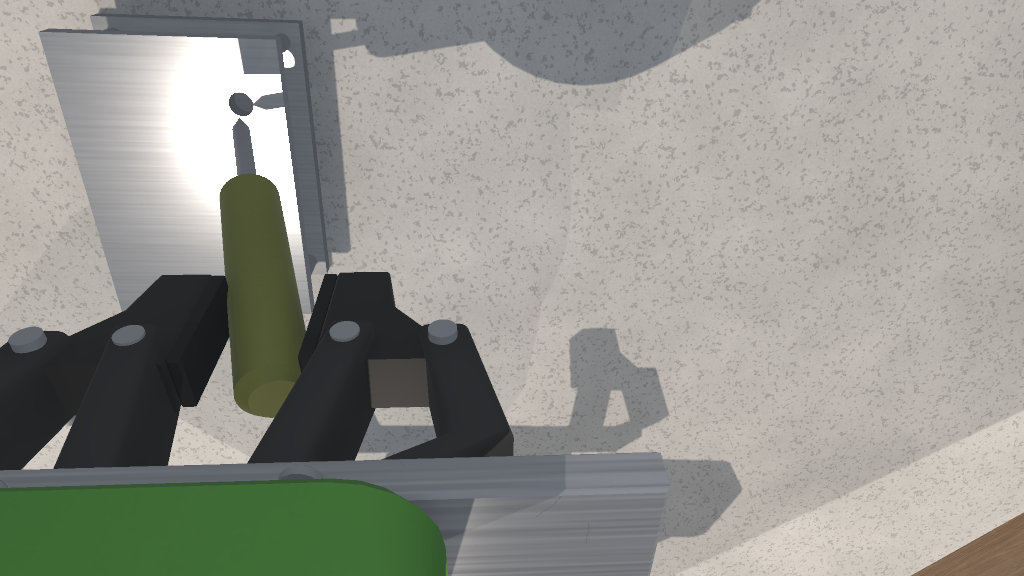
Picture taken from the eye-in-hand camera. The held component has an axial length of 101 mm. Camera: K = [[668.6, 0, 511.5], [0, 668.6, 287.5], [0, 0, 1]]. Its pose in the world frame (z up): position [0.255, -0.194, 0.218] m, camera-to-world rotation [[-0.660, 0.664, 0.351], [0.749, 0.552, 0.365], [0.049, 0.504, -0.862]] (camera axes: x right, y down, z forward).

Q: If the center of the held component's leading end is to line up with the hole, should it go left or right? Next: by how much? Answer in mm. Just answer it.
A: left, 1.2 mm
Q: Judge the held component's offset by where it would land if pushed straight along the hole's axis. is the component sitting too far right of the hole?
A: yes
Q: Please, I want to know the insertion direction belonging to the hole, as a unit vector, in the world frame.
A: [0.00, 0.00, -1.00]
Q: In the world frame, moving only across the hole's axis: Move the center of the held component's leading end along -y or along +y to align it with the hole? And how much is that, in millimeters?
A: -y, 2.3 mm
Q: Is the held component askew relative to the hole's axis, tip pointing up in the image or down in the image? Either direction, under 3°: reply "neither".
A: up
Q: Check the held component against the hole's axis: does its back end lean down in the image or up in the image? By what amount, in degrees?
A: down, 10°
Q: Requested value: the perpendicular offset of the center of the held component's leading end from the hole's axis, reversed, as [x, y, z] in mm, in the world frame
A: [-0.8, -2.3, 0.0]
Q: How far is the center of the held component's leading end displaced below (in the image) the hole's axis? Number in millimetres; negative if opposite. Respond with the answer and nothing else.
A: 2.1
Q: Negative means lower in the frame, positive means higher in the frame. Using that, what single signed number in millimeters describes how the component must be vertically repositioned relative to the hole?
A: +2.1 mm
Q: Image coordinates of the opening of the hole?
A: (241, 104)
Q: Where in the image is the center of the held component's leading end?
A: (239, 119)
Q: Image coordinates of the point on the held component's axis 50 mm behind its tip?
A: (253, 223)
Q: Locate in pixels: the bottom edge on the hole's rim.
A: (243, 116)
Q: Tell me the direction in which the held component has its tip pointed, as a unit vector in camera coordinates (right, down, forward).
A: [-0.35, -0.62, 0.70]
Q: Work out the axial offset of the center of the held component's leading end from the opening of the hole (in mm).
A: 6.9 mm
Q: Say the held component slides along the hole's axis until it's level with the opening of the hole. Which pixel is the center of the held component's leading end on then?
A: (247, 112)
